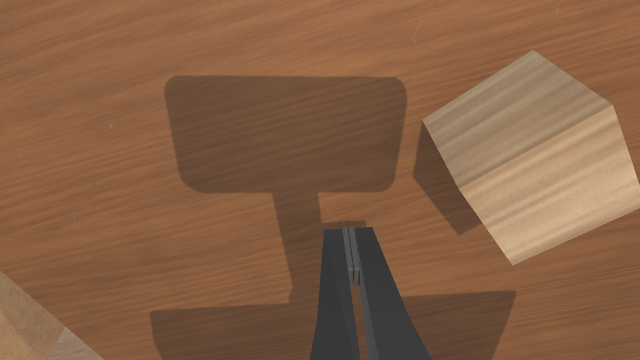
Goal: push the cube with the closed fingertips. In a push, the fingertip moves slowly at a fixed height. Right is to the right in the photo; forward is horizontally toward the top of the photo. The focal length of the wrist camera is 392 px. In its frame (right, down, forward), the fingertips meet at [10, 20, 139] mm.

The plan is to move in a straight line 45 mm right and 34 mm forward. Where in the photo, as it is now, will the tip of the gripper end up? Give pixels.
[497, 152]

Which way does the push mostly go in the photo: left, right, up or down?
right

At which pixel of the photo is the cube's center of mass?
[522, 158]

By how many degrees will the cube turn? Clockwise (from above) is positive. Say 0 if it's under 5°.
0

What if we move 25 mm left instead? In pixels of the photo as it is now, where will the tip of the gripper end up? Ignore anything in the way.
[276, 236]
